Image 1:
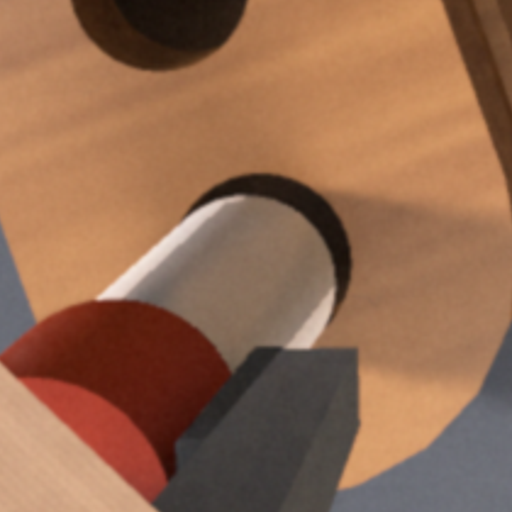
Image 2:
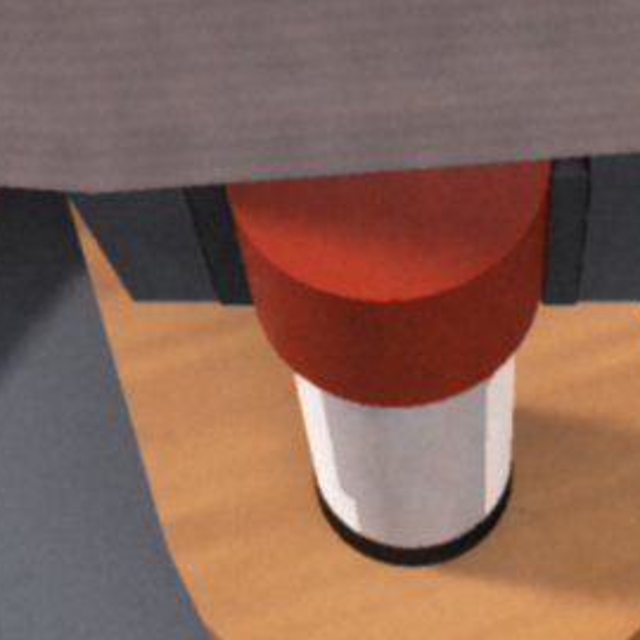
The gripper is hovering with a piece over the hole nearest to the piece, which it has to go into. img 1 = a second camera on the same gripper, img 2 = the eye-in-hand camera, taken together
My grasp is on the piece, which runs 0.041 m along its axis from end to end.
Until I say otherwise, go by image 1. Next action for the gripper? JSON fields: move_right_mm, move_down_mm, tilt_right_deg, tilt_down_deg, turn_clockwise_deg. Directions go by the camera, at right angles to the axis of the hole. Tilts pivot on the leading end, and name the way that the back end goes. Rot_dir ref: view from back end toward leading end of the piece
{"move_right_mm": -0.1, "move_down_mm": -0.3, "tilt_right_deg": 0, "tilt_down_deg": 0, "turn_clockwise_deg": 0}
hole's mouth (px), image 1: [261, 263]
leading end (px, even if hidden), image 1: [250, 280]
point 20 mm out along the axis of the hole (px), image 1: [174, 357]
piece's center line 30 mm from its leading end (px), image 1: [104, 439]
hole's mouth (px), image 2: [413, 473]
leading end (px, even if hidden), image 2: [413, 461]
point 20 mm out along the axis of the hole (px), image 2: [403, 356]
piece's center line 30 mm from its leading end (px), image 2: [395, 261]
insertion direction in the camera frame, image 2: [0.00, 0.35, 0.94]
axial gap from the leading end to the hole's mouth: 3.1 mm
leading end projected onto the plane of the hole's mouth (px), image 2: [414, 477]
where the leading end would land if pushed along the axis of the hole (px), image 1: [262, 267]
